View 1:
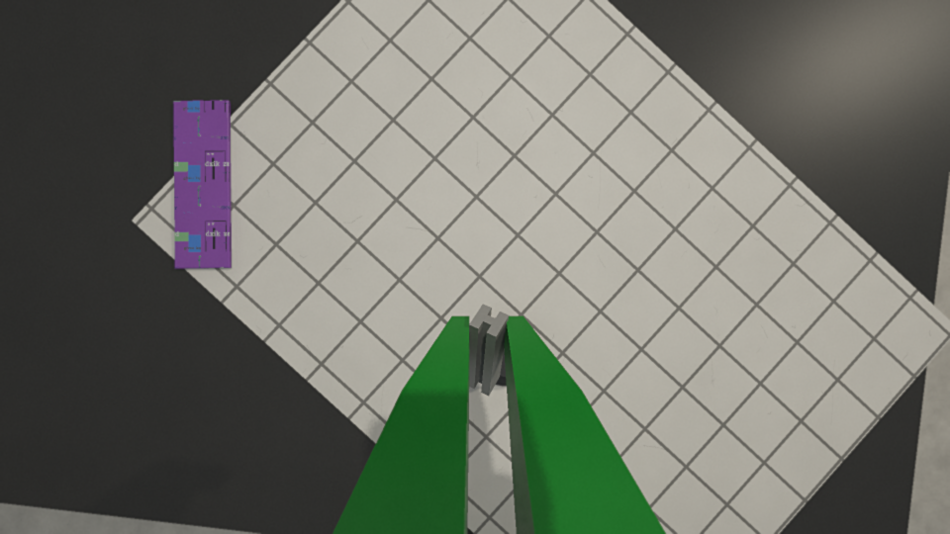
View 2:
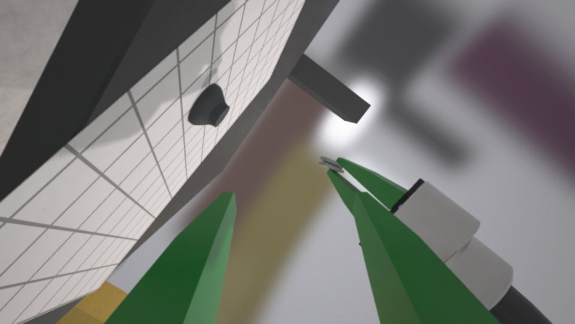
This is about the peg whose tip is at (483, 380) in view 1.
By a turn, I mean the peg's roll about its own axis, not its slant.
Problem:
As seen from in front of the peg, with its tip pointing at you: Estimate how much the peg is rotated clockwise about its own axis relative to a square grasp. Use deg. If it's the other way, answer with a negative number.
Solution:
-28
